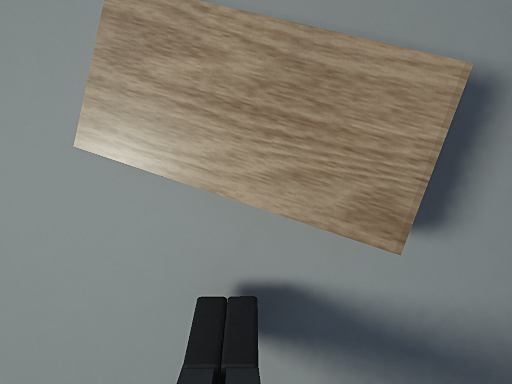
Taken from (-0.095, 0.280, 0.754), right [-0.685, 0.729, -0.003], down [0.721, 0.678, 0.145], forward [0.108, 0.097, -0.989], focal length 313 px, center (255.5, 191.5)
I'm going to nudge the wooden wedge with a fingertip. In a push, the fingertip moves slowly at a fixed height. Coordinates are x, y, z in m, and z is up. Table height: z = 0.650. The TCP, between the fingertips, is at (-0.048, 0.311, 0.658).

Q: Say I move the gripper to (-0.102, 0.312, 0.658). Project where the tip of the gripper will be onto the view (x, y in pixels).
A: (347, 199)

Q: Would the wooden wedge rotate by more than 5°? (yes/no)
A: yes

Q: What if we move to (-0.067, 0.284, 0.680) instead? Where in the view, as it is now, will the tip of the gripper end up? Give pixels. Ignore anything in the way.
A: (192, 239)

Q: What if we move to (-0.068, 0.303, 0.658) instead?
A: (251, 257)
